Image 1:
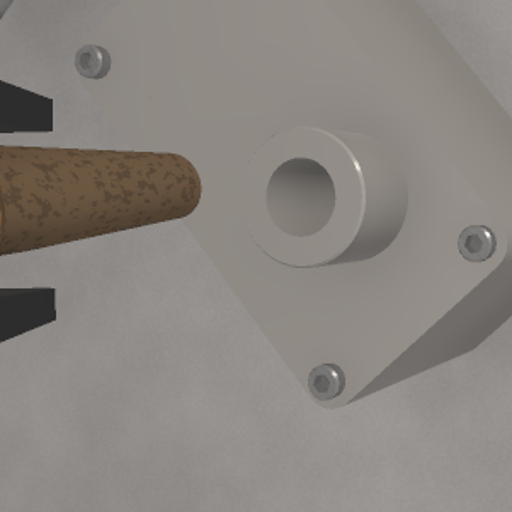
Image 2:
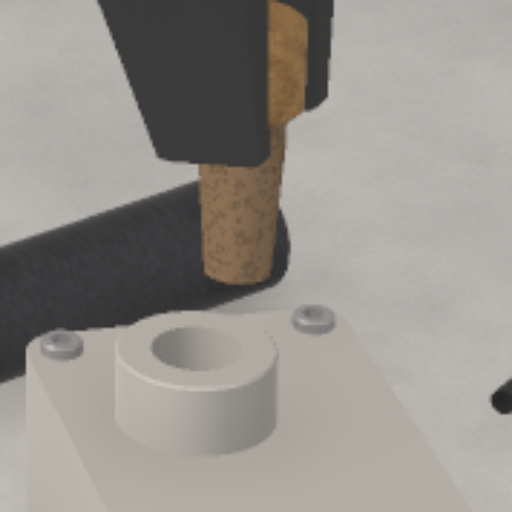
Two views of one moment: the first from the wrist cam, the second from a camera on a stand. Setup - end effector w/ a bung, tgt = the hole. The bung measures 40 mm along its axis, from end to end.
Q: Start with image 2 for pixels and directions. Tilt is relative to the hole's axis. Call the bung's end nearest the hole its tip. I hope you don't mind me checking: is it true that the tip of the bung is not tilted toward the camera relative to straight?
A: No
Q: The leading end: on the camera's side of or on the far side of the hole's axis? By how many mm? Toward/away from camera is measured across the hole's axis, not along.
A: Camera's side, 4.5 mm
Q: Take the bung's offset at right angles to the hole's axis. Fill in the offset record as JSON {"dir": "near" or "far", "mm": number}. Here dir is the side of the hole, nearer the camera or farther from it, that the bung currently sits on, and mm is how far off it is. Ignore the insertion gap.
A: {"dir": "near", "mm": 4.5}
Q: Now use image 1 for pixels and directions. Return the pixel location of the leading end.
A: [172, 185]
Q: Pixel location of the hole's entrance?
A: [300, 197]
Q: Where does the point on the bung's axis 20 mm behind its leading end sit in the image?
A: [7, 199]
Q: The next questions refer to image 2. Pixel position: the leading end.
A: [237, 271]
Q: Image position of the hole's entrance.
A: [196, 348]
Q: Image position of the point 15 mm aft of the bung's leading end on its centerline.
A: [240, 177]
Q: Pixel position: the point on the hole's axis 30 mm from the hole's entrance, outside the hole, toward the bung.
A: [198, 171]
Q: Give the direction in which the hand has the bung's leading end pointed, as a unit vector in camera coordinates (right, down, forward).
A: [0.02, 0.96, 0.26]
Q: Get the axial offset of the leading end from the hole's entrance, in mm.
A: 15.8 mm
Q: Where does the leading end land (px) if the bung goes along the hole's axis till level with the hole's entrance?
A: [235, 364]
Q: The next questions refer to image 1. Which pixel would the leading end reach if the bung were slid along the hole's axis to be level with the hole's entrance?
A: [264, 187]
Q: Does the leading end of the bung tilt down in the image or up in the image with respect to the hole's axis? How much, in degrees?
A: Up, 6°
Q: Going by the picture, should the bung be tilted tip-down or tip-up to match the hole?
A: tip-down
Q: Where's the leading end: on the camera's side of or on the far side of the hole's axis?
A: Far side
